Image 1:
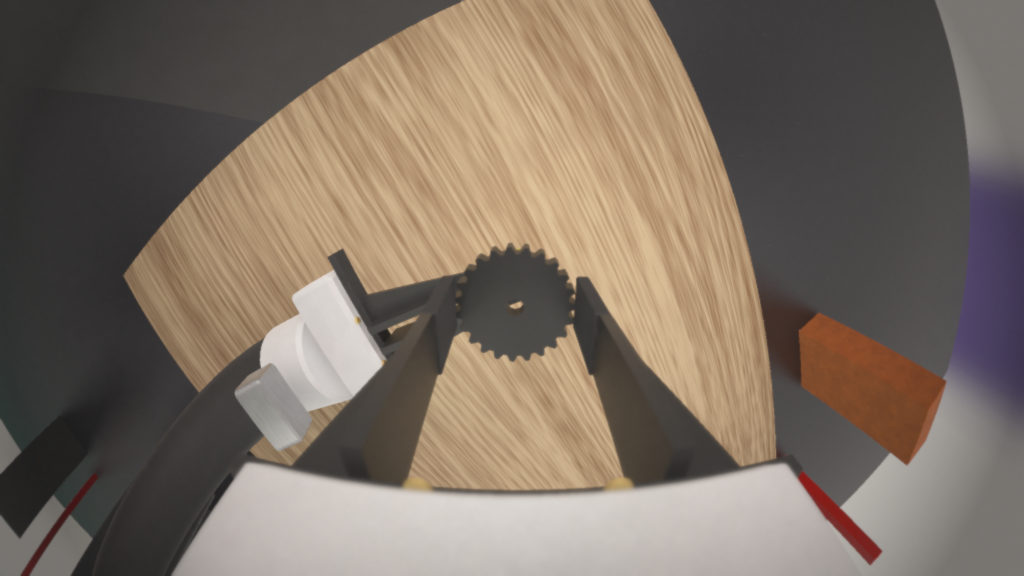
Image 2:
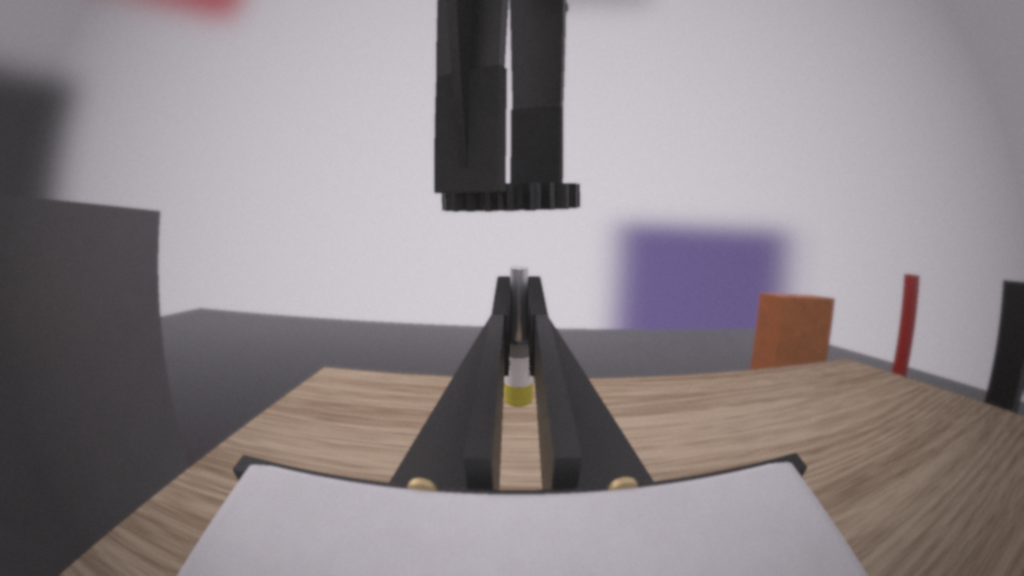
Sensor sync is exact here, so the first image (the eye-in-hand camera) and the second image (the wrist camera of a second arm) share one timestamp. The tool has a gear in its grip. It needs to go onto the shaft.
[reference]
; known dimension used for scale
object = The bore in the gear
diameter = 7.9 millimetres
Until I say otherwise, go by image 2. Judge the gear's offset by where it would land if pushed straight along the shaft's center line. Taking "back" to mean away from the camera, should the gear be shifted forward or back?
back
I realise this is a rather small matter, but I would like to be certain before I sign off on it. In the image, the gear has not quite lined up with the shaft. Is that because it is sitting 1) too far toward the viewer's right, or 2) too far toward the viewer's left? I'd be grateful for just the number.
2
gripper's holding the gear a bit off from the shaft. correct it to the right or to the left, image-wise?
to the right
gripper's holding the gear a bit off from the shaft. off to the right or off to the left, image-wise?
to the left
